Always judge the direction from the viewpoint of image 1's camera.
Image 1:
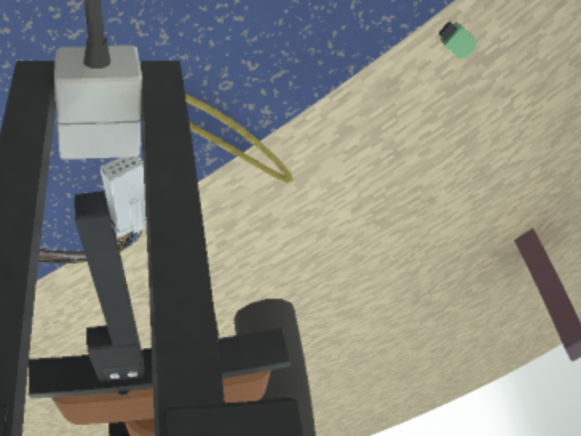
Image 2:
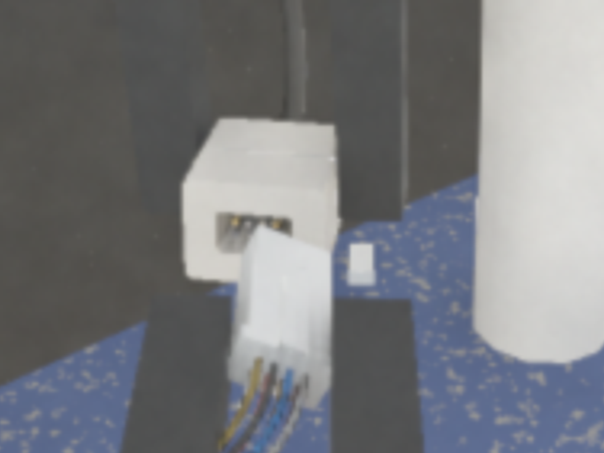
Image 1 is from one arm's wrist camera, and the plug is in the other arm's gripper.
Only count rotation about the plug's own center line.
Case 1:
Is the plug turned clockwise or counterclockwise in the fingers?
Counterclockwise
